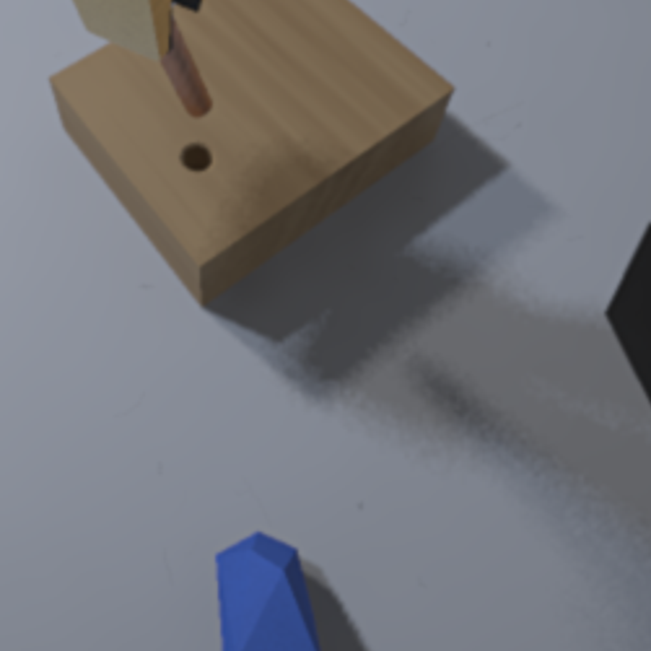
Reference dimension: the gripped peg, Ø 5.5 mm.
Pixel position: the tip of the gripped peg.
(198, 105)

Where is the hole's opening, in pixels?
(197, 157)

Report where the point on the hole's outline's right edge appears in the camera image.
(213, 156)

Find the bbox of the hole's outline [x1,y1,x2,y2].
[182, 144, 213, 170]

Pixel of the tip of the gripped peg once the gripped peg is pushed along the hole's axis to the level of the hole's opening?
(200, 159)

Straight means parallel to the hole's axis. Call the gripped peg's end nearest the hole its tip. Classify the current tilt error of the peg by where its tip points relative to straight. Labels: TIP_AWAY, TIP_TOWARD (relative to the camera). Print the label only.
TIP_AWAY

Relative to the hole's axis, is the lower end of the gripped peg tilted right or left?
right

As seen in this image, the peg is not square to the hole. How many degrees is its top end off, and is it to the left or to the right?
12 degrees, to the left
